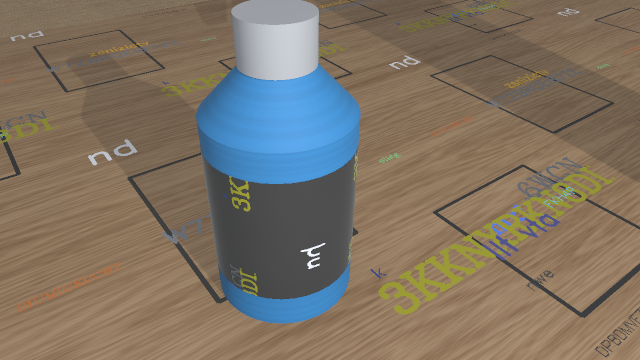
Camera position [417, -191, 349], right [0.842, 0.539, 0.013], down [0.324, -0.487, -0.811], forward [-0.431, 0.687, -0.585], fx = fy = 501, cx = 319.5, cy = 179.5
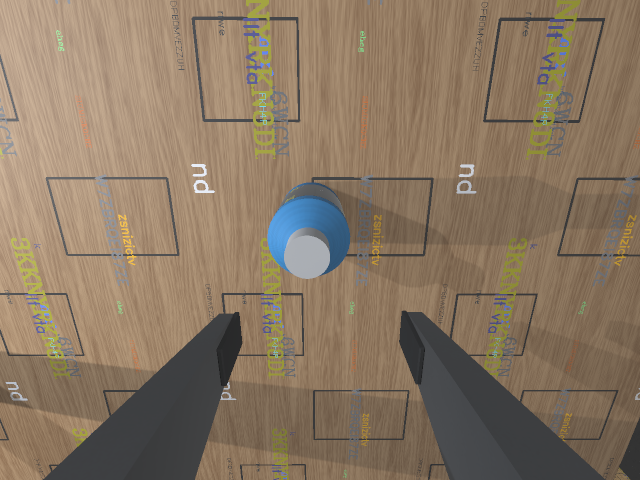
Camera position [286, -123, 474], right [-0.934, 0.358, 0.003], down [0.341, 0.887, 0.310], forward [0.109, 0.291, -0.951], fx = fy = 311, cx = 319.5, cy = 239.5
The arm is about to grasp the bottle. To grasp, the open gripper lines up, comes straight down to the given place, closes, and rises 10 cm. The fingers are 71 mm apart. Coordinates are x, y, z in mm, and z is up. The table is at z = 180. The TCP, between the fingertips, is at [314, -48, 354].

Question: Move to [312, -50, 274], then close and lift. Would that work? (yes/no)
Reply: yes

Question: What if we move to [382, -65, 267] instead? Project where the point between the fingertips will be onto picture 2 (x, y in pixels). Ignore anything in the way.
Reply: [223, 266]

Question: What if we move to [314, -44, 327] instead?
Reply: [322, 303]
